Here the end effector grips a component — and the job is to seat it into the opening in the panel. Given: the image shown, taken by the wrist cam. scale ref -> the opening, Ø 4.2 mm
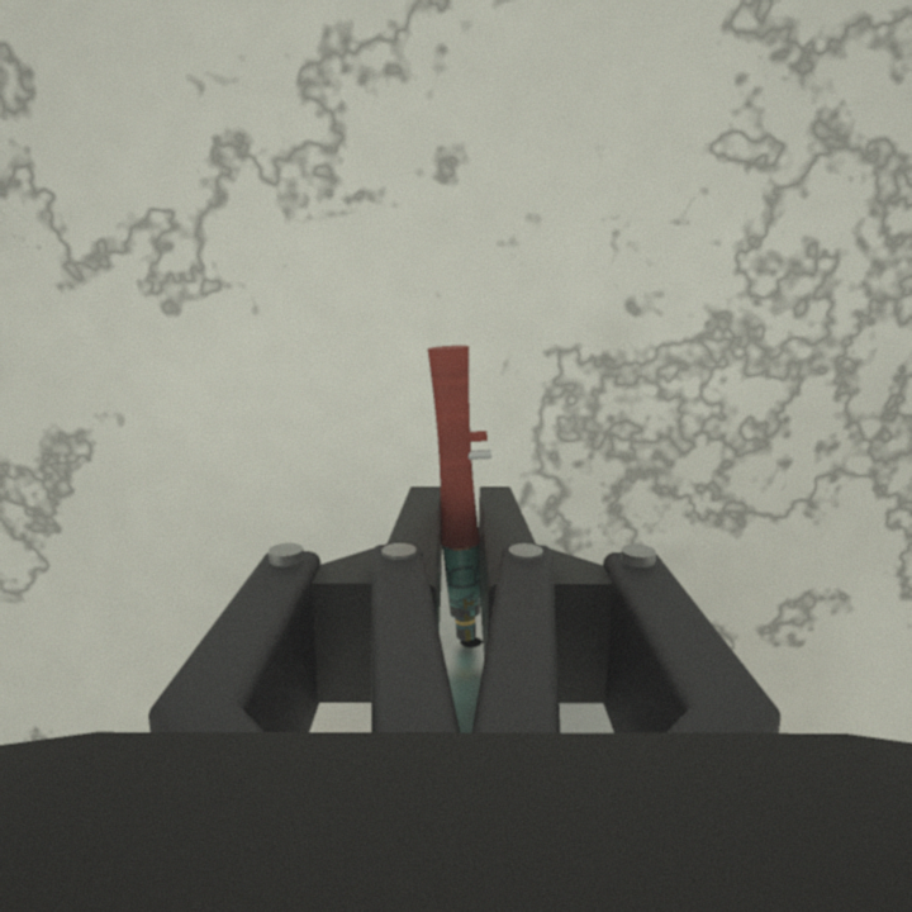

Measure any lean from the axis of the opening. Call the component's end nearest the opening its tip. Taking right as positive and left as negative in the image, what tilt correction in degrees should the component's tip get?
-2°
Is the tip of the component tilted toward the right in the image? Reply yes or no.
yes
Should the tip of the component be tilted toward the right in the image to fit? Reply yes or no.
no
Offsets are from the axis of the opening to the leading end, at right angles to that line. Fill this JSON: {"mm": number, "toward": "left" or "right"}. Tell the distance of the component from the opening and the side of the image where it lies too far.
{"mm": 0.9, "toward": "left"}
